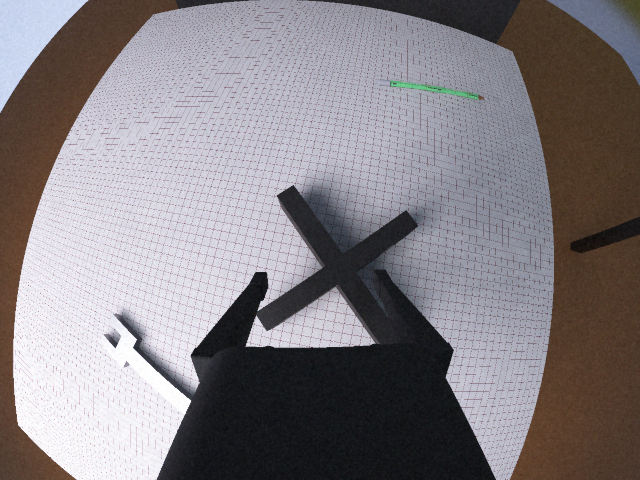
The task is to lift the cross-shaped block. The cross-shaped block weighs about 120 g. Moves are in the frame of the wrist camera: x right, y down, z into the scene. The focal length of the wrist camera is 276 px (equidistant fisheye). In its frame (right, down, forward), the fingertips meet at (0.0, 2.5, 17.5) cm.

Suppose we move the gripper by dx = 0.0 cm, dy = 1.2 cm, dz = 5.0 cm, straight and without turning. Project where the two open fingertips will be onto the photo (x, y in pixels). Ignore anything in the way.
(279, 285) and (361, 284)

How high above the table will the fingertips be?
0.1 cm

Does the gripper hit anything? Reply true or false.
true
